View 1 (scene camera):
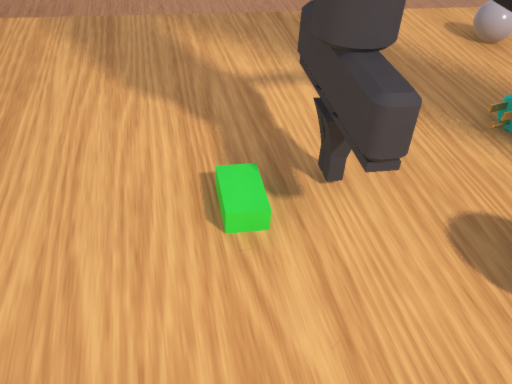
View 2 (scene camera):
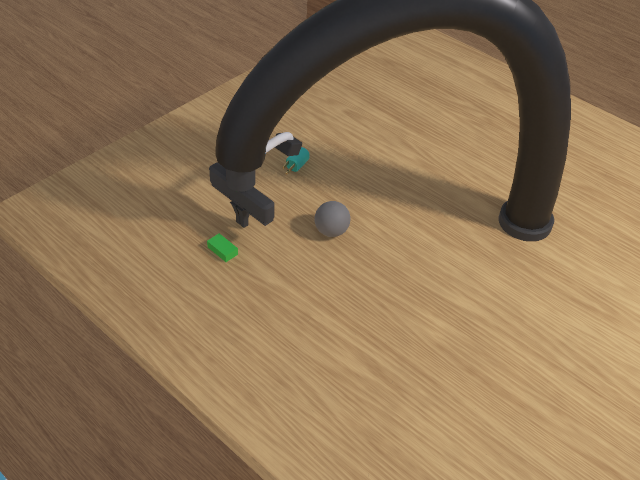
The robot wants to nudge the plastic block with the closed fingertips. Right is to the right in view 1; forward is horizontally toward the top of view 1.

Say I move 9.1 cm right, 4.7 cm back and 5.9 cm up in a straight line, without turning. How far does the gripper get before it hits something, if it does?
All the way
